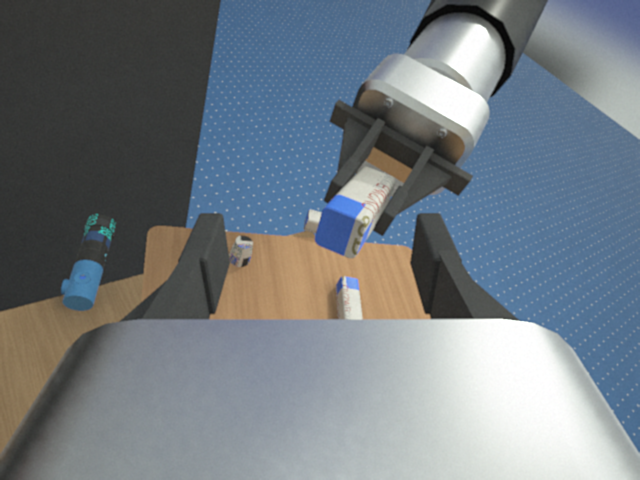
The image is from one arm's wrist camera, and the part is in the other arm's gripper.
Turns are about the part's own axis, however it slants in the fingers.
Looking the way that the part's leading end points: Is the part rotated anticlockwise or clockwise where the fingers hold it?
clockwise
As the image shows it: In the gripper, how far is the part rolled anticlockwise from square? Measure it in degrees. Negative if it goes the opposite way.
10
